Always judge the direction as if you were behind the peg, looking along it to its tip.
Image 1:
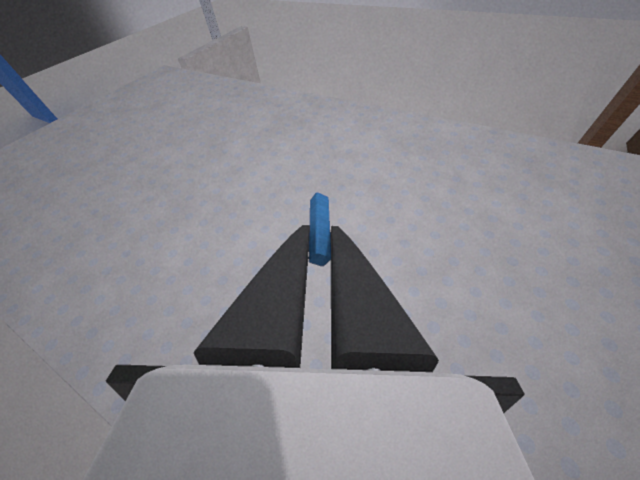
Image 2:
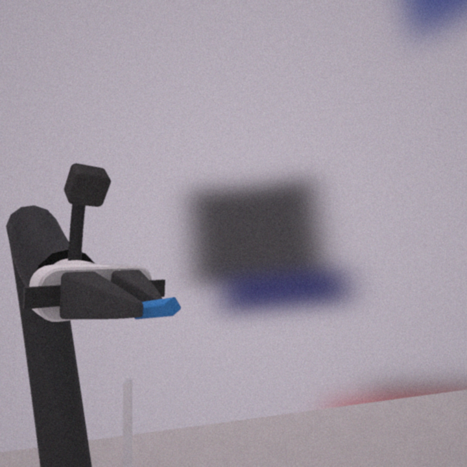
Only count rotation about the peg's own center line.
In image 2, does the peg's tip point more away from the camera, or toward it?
toward
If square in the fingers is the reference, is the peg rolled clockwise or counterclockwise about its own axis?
clockwise
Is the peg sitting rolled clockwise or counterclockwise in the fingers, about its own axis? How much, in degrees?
clockwise, 29.7°
